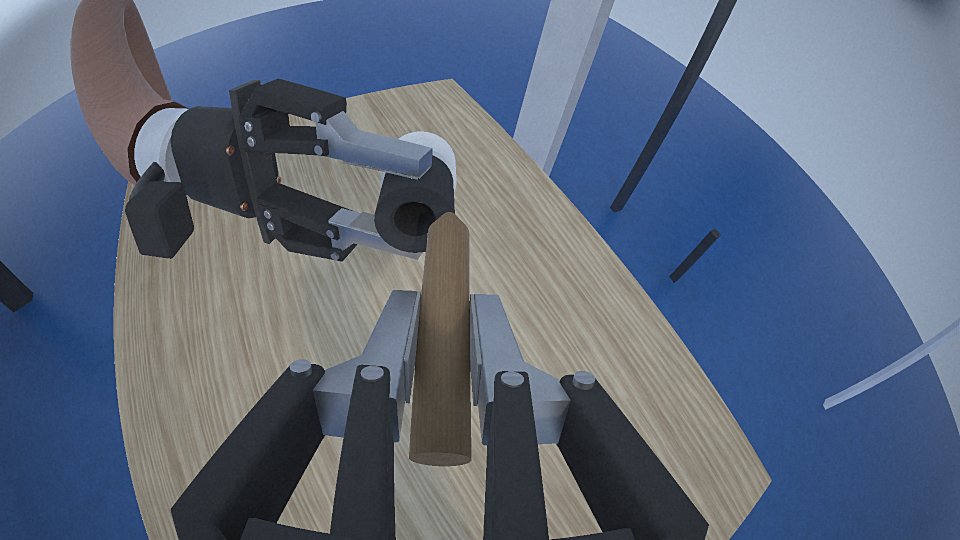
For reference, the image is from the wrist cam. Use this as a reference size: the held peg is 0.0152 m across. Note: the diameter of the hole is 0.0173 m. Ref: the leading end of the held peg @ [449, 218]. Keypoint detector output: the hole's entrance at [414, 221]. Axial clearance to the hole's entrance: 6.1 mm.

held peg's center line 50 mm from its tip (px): [444, 327]
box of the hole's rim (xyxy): [393, 204, 435, 238]
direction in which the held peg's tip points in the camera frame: [-0.02, -0.74, 0.67]
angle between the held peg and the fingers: 26°
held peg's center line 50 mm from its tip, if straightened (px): [453, 319]
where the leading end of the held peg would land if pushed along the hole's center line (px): [449, 209]

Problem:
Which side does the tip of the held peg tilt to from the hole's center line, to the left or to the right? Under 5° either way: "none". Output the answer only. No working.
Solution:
none

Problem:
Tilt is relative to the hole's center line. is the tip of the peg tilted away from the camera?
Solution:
no

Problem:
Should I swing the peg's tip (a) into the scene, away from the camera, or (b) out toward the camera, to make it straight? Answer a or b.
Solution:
a

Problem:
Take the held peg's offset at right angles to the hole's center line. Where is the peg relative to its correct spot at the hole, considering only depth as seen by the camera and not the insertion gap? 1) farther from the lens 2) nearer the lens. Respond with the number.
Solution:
2

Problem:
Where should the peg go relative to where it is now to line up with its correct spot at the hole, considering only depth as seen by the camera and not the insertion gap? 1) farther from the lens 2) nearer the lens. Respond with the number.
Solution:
1
